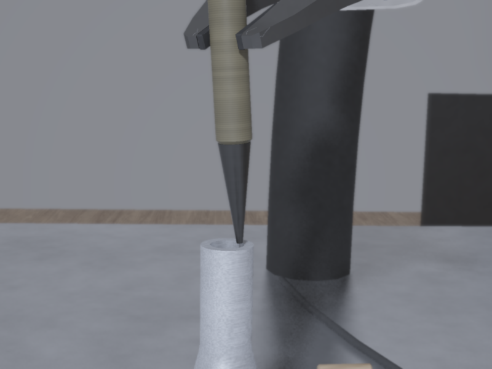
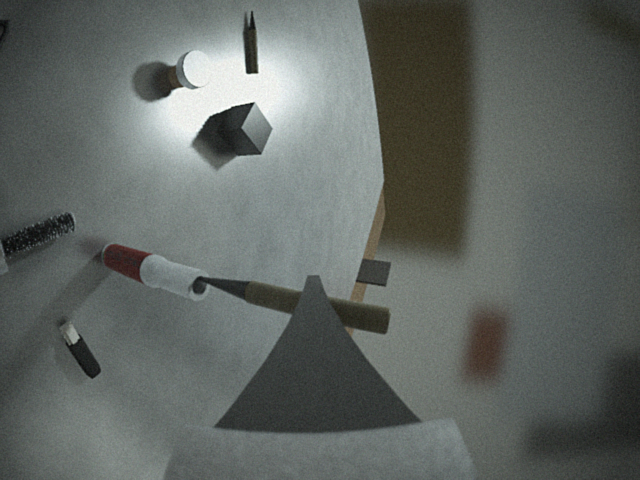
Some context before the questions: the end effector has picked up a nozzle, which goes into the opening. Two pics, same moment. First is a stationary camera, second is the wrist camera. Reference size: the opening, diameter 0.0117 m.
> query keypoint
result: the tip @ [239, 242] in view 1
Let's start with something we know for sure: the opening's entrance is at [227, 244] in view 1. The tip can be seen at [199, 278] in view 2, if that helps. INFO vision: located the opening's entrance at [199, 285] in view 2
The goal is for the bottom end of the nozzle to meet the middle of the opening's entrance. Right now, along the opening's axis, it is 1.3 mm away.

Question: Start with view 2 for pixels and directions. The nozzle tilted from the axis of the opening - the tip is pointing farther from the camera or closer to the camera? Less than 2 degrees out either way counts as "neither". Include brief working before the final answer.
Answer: If it were straight, the nozzle would be seen about 45° from end-on
It's seen about 49° from end-on
Its tail end leans 49 - 45 = 4° farther from the camera, so its tip points closer to the camera
Final answer: Closer
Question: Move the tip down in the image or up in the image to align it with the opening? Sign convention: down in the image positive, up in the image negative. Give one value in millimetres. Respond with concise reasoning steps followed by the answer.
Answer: Tip at [199, 278], opening at [199, 285]
Gap along the axis ≈ 1.3 mm
Pushed straight in, it lands at [198, 277]
Its miss has a component of 7.4 px up in the image
Scale that way ≈ 1.76 px/mm
Offset = 7.4 / 1.76 = 4.2 mm
Final answer: 4.2
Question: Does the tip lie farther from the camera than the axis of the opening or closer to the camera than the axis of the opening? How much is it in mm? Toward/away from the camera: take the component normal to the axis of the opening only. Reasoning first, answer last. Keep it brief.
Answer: View 2: tip at [199, 278], opening at [199, 285]
View 1: tip at [239, 242], opening at [227, 244]
Let g be the gap along the axis, d the offset away from view 2's camera, and s the offset downward in view 2
s ≈ -4.2 mm
In view 2 it looks -1.1 mm out along the axis: 0.71 g + 0.7 d + 0.01 s = -1.1
In view 1 it looks 0.5 mm out along the axis: 0.97 g - 0.09 d + 0.22 s = 0.5
Solving: g = 1.2 mm, d = -2.7 mm
Final answer: Closer, 2.7 mm
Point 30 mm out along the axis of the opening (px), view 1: [228, 156]
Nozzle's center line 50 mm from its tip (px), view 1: [231, 93]
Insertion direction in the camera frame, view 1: [-0.02, 0.99, 0.16]
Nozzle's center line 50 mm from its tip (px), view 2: [278, 298]
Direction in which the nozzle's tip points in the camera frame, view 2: [-0.94, -0.14, 0.31]
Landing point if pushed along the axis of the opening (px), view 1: [239, 246]
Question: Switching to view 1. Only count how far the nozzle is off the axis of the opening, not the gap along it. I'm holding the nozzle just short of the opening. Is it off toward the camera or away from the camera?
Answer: It's off toward the camera.
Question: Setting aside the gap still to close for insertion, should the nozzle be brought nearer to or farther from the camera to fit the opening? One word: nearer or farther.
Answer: farther
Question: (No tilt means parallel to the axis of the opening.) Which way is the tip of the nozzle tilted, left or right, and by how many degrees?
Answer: Right, 4 degrees
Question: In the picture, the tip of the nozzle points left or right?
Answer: right
